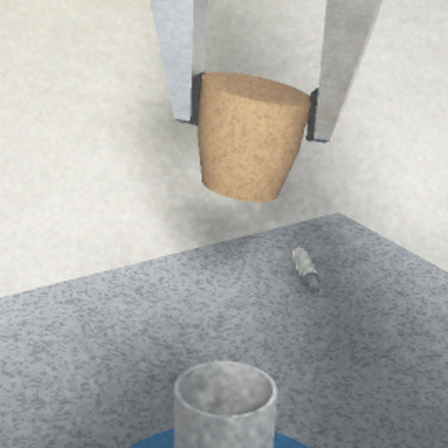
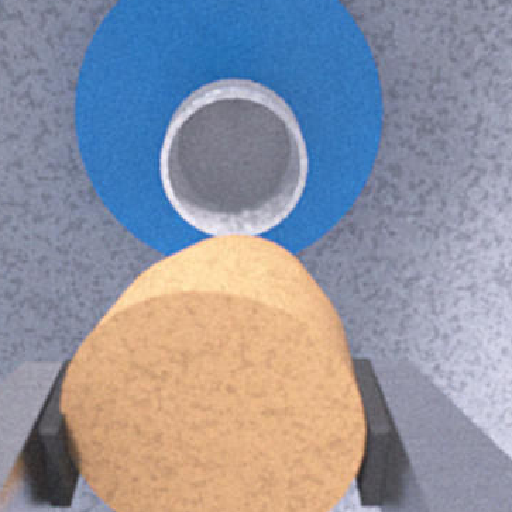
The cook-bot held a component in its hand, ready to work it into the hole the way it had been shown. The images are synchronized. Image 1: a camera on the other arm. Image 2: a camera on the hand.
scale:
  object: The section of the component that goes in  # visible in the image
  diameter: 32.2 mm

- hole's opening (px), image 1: [226, 388]
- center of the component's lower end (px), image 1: [240, 187]
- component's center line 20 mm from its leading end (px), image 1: [251, 126]
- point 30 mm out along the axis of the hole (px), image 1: [228, 313]
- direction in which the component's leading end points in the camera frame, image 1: [-0.22, 0.86, 0.47]
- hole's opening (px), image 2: [234, 166]
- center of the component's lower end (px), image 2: [238, 309]
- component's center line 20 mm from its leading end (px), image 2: [222, 376]
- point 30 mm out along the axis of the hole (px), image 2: [234, 187]
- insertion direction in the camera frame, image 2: [0.01, -0.30, 0.95]
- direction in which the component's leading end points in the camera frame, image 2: [0.11, -0.39, 0.91]
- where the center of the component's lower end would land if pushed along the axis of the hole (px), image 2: [236, 215]
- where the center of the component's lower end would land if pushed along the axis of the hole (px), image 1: [232, 370]
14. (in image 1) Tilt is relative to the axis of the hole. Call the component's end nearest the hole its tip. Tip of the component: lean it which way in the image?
Right
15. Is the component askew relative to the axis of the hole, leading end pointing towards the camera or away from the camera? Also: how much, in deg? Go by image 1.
towards, 4 degrees
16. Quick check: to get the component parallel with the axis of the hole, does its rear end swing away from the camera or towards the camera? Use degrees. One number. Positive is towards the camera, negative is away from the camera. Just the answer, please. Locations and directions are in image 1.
4
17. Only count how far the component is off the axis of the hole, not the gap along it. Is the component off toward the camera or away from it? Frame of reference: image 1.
away
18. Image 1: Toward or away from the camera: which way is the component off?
Away from the camera
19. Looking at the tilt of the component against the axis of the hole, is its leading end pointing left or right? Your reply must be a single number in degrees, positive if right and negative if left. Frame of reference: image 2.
6
